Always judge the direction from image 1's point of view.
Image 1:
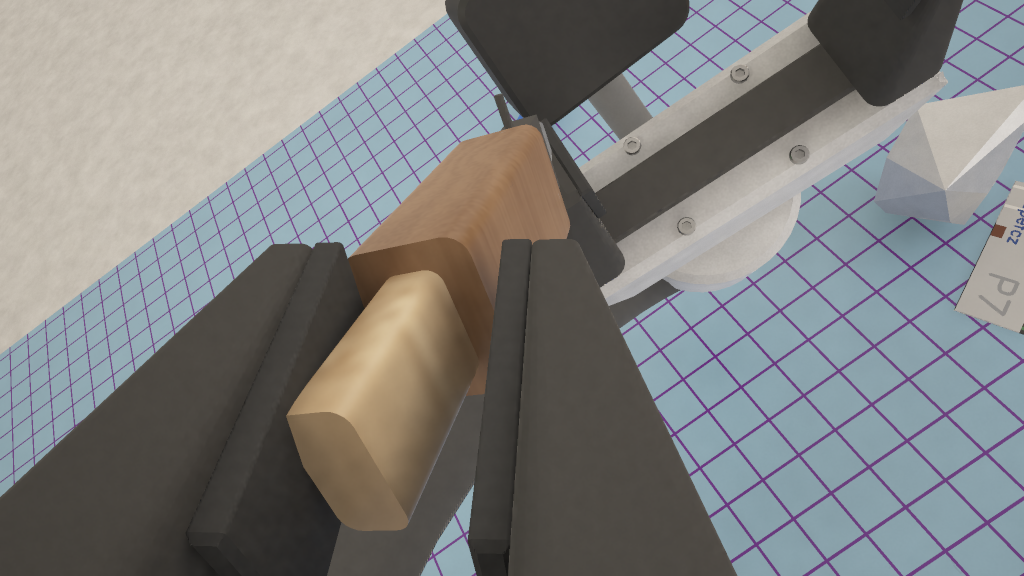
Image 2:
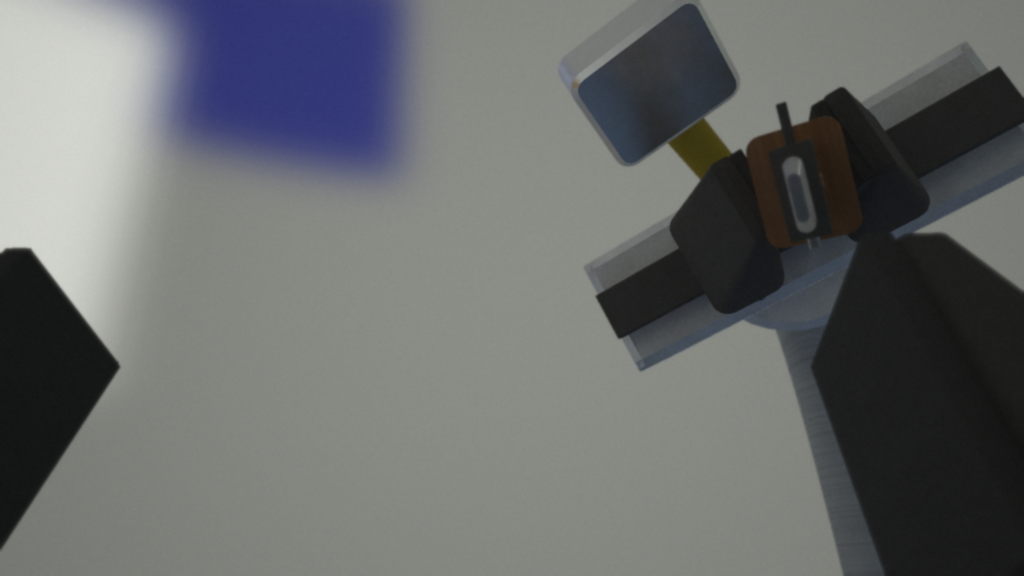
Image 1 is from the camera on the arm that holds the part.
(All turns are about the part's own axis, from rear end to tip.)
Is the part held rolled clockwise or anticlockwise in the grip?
anticlockwise
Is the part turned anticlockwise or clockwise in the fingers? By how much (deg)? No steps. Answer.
anticlockwise, 16°
